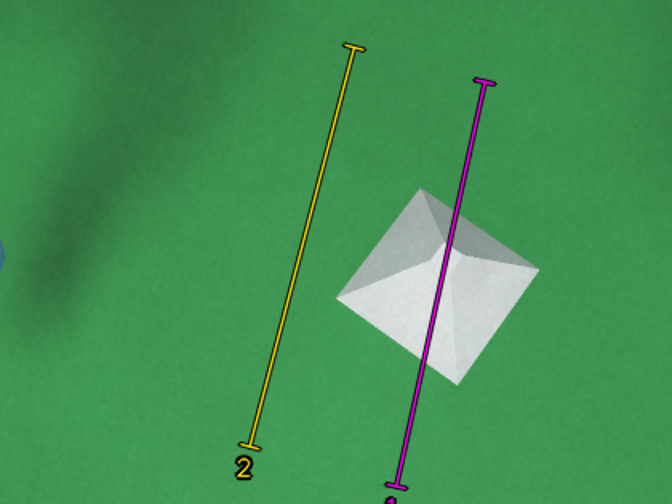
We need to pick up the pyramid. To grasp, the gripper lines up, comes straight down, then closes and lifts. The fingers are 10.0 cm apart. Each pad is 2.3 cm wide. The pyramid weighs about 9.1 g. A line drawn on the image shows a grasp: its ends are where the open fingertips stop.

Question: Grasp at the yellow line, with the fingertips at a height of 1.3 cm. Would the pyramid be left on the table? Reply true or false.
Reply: true
